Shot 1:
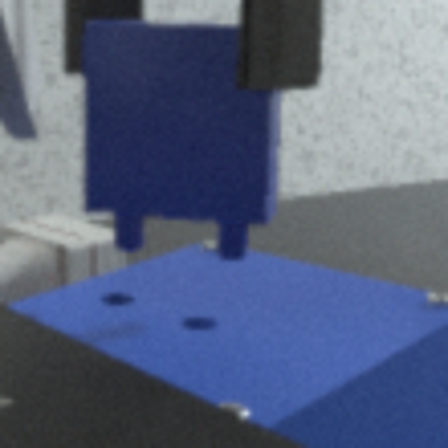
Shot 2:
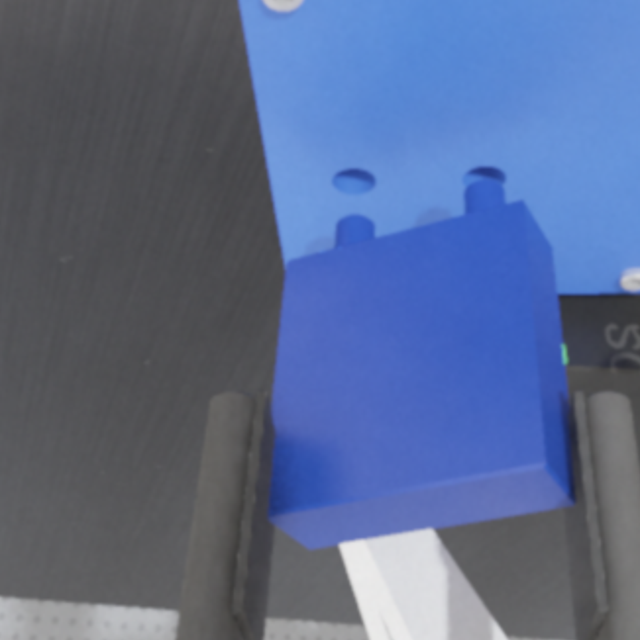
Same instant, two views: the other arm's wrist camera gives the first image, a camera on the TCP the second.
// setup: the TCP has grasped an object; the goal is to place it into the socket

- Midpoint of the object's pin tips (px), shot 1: [179, 253]
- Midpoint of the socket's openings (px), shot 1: [156, 311]
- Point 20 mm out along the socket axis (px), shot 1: [158, 203]
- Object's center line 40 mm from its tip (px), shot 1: [185, 32]
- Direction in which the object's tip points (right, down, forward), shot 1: [-0.02, 0.98, 0.19]
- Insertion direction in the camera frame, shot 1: [-0.02, 0.97, 0.23]
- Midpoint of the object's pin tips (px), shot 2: [418, 206]
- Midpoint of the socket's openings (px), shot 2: [419, 180]
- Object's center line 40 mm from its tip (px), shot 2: [418, 496]
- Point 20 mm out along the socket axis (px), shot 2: [422, 299]
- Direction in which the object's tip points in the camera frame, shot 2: [0.00, -0.72, 0.70]
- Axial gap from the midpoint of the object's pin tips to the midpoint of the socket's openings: 9.4 mm
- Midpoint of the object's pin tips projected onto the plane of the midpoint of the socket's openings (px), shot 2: [417, 153]
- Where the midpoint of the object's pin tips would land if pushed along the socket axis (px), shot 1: [178, 302]
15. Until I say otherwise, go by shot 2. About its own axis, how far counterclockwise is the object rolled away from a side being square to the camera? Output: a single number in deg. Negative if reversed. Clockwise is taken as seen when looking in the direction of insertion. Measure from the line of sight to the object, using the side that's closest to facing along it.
24
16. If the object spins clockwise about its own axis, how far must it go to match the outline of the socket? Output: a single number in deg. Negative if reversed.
24
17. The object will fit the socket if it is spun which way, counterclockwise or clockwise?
clockwise
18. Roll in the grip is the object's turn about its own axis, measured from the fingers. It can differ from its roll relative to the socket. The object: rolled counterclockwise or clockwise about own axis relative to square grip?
Counterclockwise
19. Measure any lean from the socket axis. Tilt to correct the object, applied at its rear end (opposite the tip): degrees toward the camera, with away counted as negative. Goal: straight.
-2°
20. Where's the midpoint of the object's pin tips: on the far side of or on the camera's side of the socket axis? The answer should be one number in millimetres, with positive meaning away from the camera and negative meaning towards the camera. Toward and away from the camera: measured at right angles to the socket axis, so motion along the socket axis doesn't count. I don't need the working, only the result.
-6.7
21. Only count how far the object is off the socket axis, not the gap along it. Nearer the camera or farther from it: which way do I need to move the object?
Farther from it.
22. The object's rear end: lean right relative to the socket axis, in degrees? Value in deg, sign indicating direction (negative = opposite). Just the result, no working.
-1
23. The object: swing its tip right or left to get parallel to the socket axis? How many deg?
Left, 1°
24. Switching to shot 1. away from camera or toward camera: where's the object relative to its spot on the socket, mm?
away from camera, 5.4 mm
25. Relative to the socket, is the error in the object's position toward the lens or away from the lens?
Away from the lens
